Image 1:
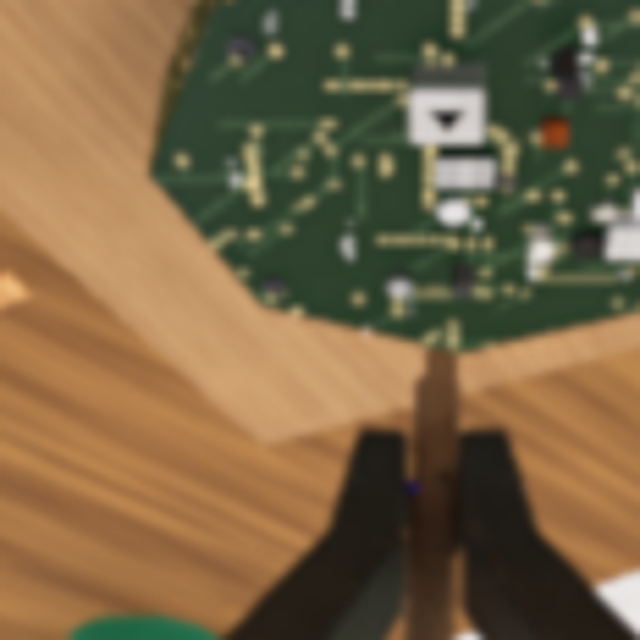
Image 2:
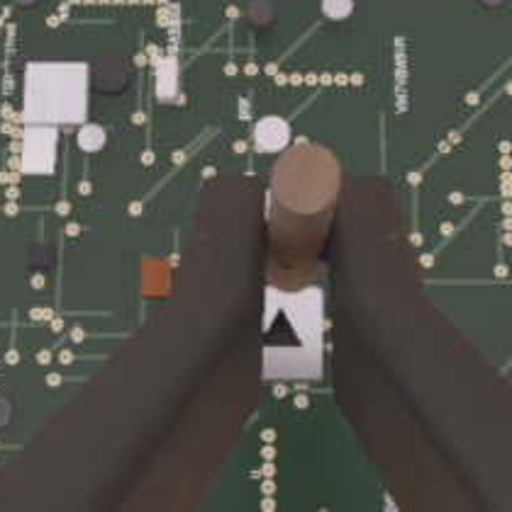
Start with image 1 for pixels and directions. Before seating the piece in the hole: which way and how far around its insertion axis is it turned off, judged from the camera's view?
clockwise 20°
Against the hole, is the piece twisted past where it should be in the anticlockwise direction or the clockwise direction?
clockwise
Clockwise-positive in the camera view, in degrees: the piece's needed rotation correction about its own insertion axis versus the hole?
-20°
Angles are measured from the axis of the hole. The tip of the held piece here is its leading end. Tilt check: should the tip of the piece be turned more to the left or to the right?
left
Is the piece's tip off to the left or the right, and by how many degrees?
The right, 2°
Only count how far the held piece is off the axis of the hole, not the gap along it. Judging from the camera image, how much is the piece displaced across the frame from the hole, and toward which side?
1.4 mm toward the left
